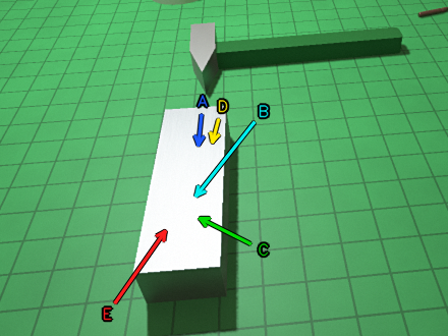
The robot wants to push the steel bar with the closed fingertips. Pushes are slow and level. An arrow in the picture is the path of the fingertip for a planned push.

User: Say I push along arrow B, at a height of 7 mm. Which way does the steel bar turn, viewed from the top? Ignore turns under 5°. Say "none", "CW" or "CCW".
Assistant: CCW
